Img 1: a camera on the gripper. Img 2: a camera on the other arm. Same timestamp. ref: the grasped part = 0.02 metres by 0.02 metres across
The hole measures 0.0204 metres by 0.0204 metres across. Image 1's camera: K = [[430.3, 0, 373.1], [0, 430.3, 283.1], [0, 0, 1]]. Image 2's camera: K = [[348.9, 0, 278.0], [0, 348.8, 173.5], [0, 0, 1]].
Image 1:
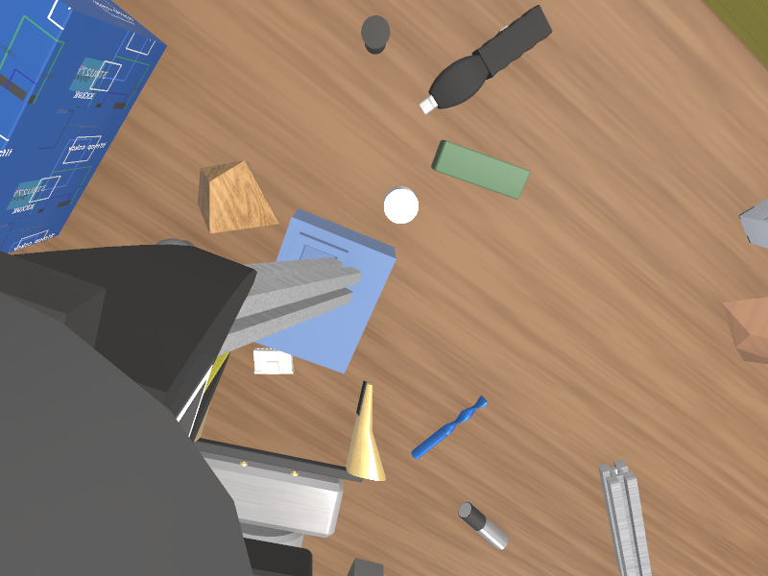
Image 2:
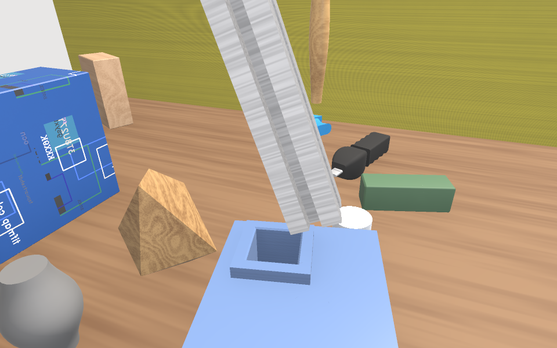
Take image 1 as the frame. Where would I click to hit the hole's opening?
[314, 266]
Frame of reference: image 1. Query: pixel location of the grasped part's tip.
[340, 280]
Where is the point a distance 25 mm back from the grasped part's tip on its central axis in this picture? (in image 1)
[324, 284]
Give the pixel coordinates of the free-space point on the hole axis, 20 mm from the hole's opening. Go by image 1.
[310, 277]
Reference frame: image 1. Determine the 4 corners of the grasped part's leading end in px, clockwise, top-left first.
[332, 257], [362, 272], [348, 303], [319, 288]
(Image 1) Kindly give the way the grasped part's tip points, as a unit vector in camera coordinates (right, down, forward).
[0.27, -0.09, 0.96]
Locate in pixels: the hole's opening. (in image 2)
[275, 244]
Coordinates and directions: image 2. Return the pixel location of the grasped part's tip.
[317, 216]
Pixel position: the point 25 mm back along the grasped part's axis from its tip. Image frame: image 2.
[297, 160]
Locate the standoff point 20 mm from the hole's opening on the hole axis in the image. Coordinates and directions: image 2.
[274, 204]
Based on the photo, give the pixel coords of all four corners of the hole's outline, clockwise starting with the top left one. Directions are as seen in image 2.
[256, 227], [301, 231], [297, 263], [246, 258]
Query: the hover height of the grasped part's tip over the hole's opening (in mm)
14
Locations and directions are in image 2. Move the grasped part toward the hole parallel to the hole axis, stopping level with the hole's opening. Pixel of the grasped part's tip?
[315, 243]
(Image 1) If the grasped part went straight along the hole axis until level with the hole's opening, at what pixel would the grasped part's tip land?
[342, 272]
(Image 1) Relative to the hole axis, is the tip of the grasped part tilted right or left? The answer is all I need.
Right
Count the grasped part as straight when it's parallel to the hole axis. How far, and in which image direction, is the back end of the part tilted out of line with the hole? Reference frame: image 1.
20° to the left
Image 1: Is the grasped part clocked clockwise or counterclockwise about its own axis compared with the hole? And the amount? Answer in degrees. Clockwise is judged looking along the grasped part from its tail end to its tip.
0°
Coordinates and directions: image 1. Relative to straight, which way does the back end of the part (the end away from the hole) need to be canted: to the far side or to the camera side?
Far side
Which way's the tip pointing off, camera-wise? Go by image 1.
Away from the camera.
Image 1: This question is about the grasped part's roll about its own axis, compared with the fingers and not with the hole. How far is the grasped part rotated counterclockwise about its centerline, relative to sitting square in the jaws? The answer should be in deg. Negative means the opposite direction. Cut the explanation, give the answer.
2
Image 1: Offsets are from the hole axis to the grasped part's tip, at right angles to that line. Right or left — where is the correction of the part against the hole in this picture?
Left
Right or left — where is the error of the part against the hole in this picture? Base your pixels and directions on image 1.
Right
